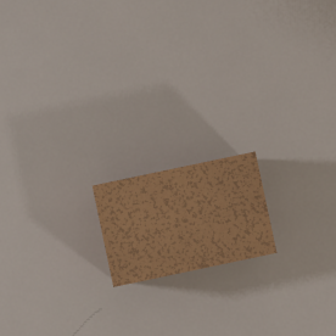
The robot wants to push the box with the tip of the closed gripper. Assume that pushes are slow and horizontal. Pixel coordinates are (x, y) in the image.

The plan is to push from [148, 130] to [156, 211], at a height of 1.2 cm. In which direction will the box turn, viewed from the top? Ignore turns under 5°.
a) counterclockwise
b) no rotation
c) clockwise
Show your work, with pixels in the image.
In the image, it goes mostly down.
The center of mass is at [181, 219].
The push's line passes left of the center of mass.
Pushing down, left of the center of mass, turns it counterclockwise.
Answer: a
